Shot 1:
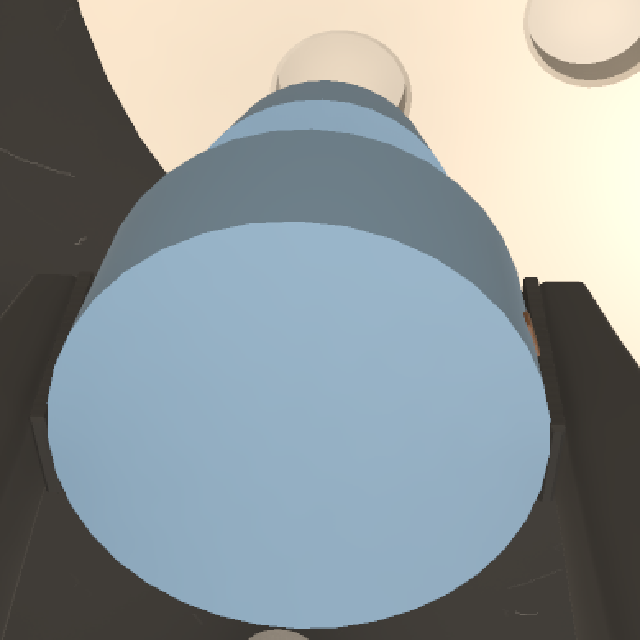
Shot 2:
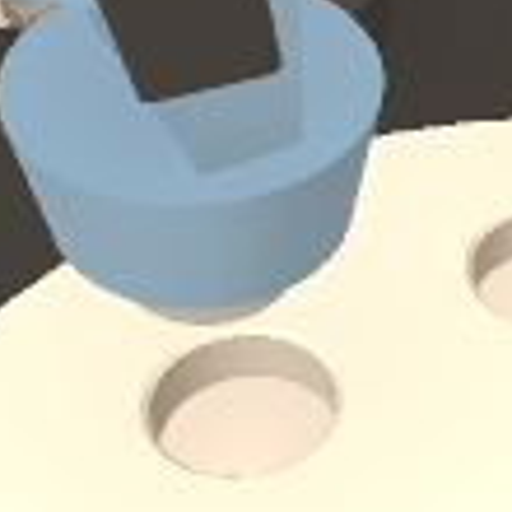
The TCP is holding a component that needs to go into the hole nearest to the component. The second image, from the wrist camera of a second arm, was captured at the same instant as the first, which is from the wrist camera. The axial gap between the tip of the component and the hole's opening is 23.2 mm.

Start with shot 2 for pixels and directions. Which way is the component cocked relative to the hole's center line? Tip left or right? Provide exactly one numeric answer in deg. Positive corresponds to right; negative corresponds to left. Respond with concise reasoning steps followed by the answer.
Tip at [208, 263]
20 mm back along its center line: [196, 130]
If it were straight, that would be at [186, 132]
The difference has a component of 9.5 px right
At about 9.08 px/mm, that's 9.5 / 9.08 = 1.0 mm
Its rear end leans asin(1.0 / 20) = 3° that way, so its tip points left
=> -3

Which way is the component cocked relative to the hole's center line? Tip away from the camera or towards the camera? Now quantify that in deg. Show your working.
If it were straight, the component would be seen about 47° from end-on
It's seen about 47° from end-on
Its rear end leans 47 - 47 = 0°
=> 0 degrees

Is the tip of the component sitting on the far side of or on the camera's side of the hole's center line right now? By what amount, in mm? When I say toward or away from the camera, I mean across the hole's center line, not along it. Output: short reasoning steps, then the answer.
Shot 2: tip at [208, 263], hole at [242, 398]
Shot 1: tip at [327, 159], hole at [340, 98]
Let g be the gap along the axis, d the offset away from shot 2's camera, and s the offset to the right in shot 2
s ≈ -1.5 mm
In shot 2 it looks 16.7 mm out along the axis: 0.67 g + 0.74 d = 16.7
In shot 1 it looks -1.5 mm across the axis (right is positive): -1.0 d - 0.07 s = -1.5
Solving: g = 23.2 mm, d = 1.6 mm
=> 1.6 mm to the far side

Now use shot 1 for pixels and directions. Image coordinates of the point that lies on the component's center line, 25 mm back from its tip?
[321, 225]

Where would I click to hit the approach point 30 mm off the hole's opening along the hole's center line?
[335, 169]

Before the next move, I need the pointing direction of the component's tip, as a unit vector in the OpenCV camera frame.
[0.03, -0.45, 0.89]

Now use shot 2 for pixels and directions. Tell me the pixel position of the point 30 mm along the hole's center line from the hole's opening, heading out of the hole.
[216, 227]

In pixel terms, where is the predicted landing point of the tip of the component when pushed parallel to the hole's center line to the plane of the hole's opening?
[229, 391]

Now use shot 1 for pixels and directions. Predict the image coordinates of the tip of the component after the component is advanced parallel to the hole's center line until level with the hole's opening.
[332, 105]

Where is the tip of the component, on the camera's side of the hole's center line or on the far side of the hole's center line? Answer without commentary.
Far side
